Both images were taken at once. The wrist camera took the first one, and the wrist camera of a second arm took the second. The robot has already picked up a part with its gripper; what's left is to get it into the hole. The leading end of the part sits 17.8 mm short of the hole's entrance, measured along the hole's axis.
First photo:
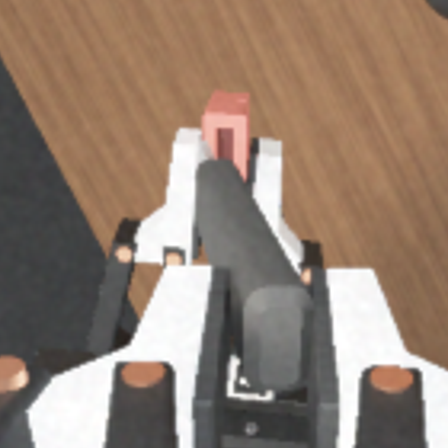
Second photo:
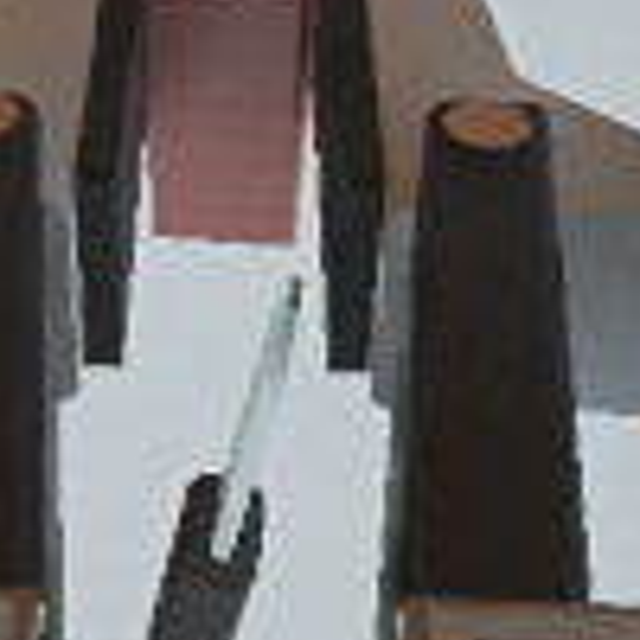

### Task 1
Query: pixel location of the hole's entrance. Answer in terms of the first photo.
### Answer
(225, 153)
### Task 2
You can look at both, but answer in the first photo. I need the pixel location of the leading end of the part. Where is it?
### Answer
(199, 155)
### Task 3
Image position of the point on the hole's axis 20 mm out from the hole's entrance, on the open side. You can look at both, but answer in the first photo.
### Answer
(220, 171)
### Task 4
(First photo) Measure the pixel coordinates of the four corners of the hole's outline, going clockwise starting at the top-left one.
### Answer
(216, 128), (233, 128), (233, 178), (217, 178)
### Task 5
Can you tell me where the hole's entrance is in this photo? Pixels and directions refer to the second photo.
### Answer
(236, 161)
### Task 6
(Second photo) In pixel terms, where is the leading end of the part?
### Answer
(296, 292)
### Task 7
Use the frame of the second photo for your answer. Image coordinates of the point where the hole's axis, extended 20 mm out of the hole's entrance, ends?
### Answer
(234, 329)
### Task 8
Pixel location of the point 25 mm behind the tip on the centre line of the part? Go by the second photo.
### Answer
(245, 455)
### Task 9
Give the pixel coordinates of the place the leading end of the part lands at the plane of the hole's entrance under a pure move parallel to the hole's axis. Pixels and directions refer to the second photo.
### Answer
(304, 140)
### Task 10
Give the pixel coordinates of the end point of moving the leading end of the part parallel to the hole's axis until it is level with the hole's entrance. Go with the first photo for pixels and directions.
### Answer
(205, 140)
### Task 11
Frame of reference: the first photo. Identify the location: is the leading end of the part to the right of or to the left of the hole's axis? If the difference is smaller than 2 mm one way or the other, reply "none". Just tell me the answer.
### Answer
left
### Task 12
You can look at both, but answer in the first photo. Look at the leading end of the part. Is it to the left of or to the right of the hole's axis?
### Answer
left
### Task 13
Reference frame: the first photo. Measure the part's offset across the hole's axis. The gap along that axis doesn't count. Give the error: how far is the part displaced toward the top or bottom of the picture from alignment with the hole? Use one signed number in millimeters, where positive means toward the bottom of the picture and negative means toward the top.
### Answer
-3 mm
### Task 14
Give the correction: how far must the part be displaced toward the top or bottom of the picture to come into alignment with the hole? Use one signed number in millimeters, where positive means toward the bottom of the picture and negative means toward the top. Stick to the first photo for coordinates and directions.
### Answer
+3 mm
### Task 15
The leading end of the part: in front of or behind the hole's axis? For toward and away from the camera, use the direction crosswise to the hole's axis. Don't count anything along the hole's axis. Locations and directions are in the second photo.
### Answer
behind
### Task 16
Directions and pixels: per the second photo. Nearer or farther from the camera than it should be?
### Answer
farther
